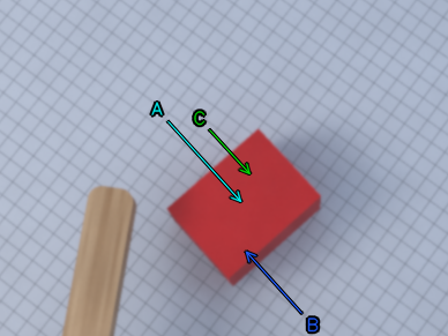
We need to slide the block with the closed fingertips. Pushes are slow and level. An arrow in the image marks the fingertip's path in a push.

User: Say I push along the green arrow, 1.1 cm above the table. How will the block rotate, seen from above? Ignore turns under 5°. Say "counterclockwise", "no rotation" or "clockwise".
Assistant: clockwise
